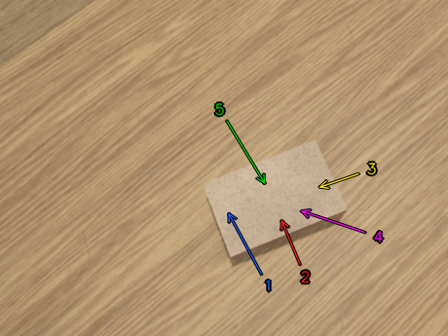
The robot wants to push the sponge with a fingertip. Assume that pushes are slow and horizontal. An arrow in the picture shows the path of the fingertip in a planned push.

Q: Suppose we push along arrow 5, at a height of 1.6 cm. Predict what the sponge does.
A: It slides along with almost no turn.
